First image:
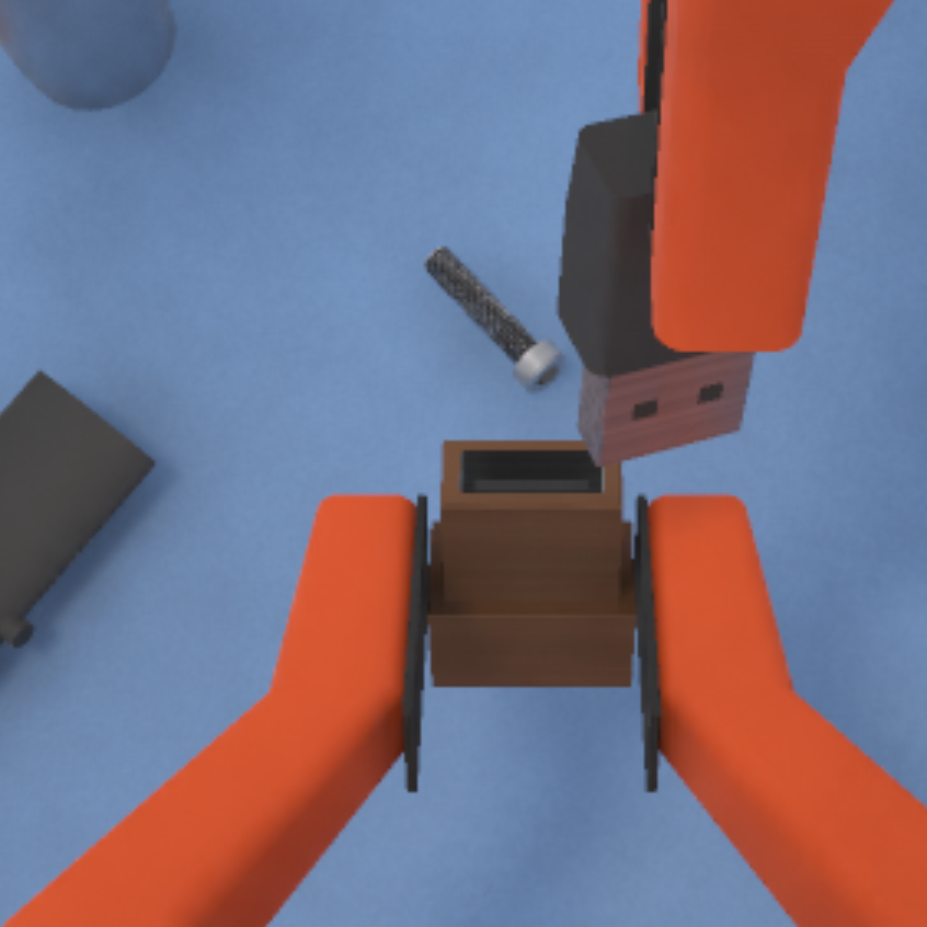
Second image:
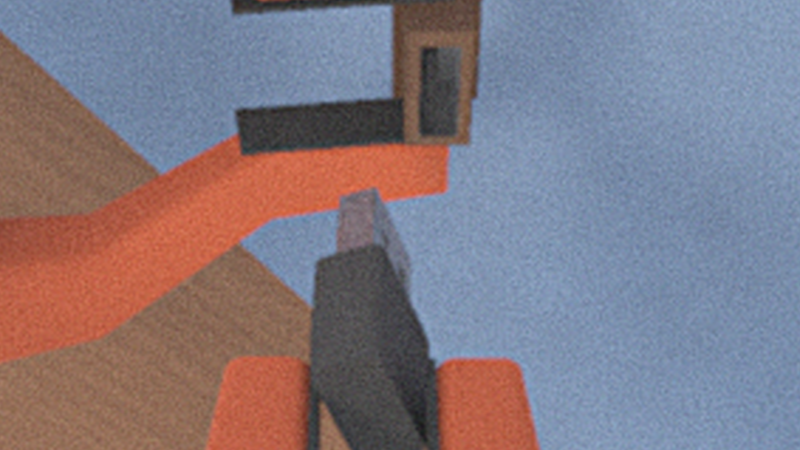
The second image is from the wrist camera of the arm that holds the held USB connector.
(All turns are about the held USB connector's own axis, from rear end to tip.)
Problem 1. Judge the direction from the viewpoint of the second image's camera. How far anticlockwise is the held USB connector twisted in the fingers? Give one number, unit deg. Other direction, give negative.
+21
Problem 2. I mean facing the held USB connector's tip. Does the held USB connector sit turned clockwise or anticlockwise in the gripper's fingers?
clockwise
